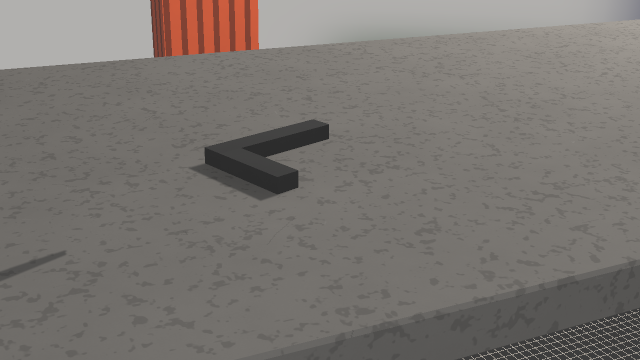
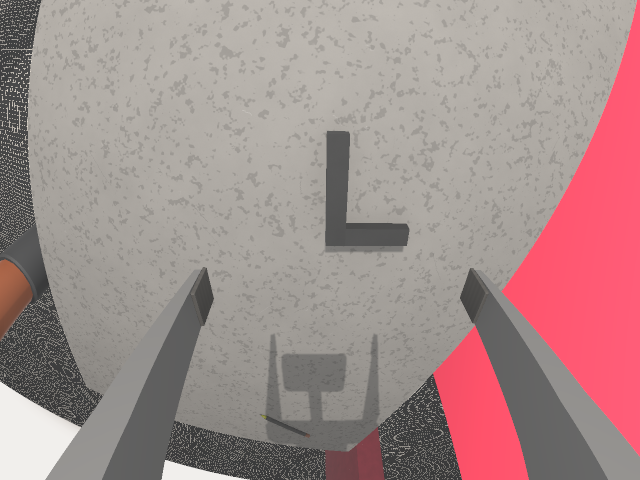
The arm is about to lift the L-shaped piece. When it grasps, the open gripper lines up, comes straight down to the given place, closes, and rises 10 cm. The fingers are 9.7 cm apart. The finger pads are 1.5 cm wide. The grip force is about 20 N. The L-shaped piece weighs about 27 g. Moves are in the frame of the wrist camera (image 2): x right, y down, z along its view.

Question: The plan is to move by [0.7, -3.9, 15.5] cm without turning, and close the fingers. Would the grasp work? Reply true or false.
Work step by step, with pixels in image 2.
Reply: Open fingertips: [281, 212] and [393, 214]
Their height above the table: 0.5 cm
Way in: clear.
The fingers overlap it by 0.7 cm from their tips.
Width at the pads: 1.6 cm
Once gripped, the pads press on it head-on.
Weight: about 27 g
Center of mass: [351, 208], 1.4 cm horizontally from the middle of where it's gripped
The pads can hold that.
Answer: true

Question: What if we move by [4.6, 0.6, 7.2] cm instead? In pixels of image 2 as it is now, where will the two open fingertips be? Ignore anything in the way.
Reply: [328, 277] and [477, 275]

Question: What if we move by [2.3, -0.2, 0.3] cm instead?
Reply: [272, 278] and [506, 275]

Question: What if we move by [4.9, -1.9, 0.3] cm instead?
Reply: [342, 232] and [550, 235]

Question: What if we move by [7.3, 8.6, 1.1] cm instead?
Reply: [388, 455] and [548, 420]

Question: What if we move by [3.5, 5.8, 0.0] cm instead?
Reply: [306, 424] and [516, 400]

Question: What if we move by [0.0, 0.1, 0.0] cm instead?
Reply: [210, 285] and [464, 285]

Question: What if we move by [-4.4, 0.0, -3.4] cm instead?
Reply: [61, 289] and [368, 305]

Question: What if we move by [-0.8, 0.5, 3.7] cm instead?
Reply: [220, 282] and [416, 283]
